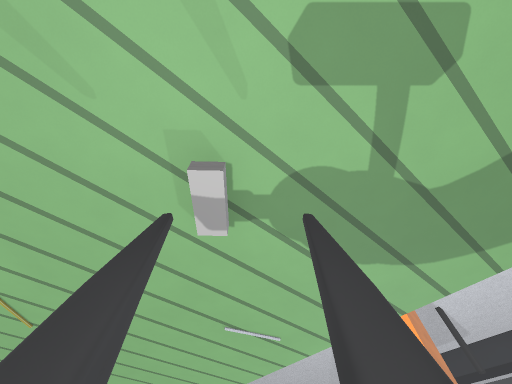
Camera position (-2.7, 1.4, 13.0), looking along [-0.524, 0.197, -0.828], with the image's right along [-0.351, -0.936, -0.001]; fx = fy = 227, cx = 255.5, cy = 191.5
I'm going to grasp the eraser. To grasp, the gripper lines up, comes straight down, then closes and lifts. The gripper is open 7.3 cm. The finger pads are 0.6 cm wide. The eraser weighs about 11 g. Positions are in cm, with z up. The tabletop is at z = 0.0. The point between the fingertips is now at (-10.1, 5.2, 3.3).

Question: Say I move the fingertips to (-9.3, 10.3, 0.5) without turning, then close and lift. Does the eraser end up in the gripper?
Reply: No

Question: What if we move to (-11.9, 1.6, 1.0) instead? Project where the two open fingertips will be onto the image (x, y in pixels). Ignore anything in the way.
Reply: (247, 199) and (359, 199)

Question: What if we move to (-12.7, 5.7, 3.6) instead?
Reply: (188, 252) and (307, 252)

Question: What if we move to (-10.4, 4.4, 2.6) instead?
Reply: (191, 208) and (315, 209)
